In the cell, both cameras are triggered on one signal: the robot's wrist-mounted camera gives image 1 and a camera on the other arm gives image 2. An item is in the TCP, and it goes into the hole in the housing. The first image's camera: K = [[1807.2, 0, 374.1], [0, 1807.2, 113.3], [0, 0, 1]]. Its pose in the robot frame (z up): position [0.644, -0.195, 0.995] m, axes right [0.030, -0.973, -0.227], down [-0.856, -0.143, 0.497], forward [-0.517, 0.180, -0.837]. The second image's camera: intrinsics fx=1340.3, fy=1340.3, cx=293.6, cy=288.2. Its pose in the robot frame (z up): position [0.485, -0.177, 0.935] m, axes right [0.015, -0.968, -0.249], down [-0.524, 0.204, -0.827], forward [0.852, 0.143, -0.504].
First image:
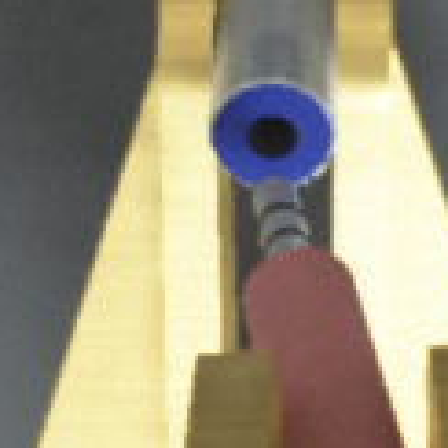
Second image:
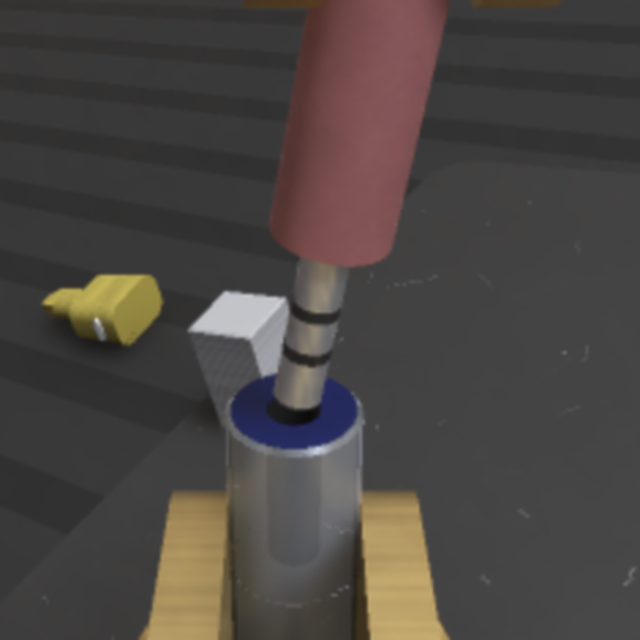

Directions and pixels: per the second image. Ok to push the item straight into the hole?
Not yet. Tilt the item's back end 9.5° left, pivoting on its tip. Shift the item 3.1 mm to the far side. Then slide it straight in.
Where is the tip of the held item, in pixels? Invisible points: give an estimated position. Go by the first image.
(273, 191)
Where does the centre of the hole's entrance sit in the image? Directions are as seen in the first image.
(272, 136)
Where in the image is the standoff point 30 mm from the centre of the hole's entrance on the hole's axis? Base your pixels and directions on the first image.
(260, 375)
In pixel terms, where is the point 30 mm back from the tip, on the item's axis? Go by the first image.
(337, 436)
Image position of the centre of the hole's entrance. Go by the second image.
(294, 409)
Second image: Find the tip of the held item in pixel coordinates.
(296, 400)
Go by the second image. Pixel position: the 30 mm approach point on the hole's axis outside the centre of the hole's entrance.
(294, 33)
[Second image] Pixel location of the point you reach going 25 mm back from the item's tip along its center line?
(361, 83)
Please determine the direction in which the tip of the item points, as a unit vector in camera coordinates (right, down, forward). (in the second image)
[-0.17, 0.84, 0.51]
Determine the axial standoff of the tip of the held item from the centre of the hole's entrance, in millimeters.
3.2 mm
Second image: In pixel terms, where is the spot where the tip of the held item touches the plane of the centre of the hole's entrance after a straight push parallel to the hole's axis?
(296, 434)
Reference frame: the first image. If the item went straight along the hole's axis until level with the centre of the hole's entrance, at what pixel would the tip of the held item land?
(274, 169)
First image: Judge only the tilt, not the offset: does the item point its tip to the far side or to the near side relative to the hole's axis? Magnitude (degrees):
far side, 1.0°
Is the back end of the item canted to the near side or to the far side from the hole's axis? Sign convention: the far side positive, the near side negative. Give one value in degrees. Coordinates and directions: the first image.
-1.0
